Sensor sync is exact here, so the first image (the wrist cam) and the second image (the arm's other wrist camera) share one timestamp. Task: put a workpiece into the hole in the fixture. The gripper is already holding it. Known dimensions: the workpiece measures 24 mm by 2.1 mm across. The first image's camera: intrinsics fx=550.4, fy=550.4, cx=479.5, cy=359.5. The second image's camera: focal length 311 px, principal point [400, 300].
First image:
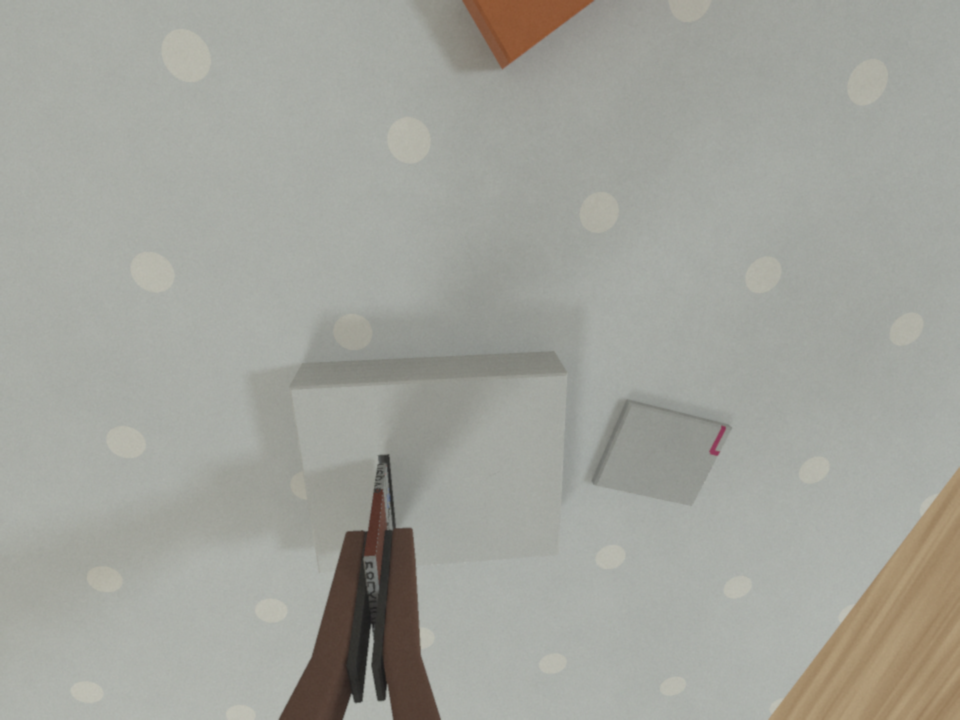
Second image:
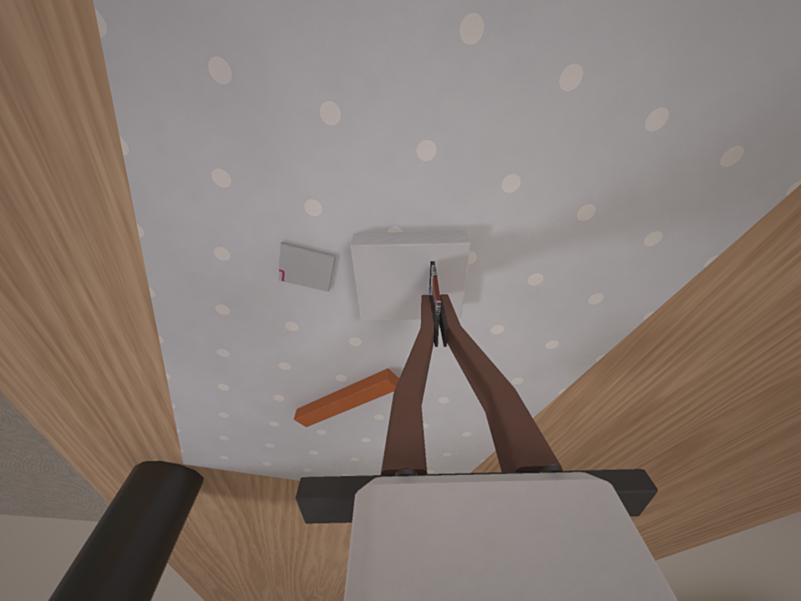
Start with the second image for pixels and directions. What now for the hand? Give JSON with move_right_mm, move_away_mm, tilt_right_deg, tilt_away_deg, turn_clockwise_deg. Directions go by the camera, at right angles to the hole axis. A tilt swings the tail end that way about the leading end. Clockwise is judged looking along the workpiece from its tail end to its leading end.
{"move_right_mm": -0.2, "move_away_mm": 0.0, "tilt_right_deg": 0, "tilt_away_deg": 0, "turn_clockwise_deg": 0}
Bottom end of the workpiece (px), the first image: [386, 505]
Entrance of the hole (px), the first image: [387, 497]
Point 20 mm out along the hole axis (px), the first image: [381, 553]
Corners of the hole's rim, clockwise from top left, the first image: [377, 454], [389, 454], [396, 537], [385, 537]
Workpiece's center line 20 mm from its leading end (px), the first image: [379, 564]
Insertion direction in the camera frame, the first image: [-0.09, -0.37, 0.92]
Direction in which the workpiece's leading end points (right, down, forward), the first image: [-0.09, -0.37, 0.92]
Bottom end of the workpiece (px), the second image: [432, 282]
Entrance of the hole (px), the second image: [432, 279]
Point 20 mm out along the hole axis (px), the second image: [434, 301]
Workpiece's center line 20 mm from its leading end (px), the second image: [435, 305]
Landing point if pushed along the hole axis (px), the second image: [432, 279]
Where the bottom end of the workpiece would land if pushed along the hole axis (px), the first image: [386, 497]

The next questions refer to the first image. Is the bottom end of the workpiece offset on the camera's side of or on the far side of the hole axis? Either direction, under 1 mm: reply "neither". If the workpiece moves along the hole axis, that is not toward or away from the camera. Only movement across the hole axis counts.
neither
